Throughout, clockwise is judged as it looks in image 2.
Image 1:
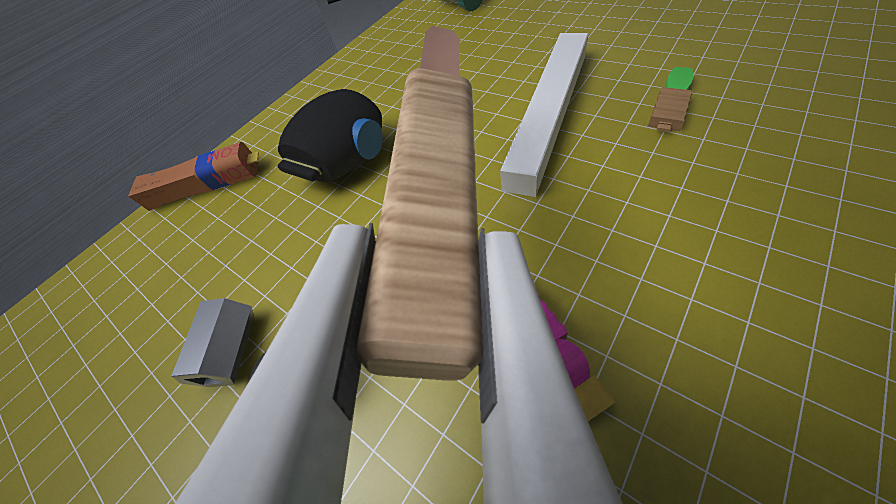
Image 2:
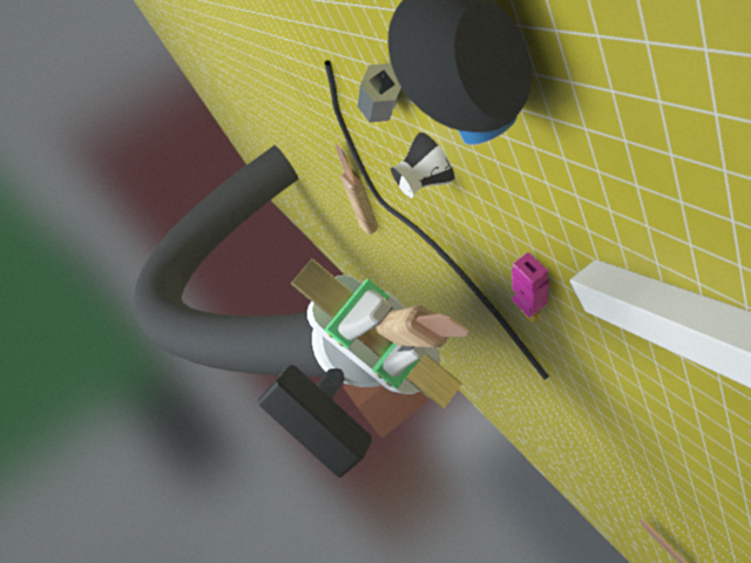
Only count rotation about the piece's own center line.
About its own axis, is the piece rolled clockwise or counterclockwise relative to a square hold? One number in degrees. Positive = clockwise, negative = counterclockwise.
-7

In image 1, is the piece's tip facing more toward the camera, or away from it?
Away

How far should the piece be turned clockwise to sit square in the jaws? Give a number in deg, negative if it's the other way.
7
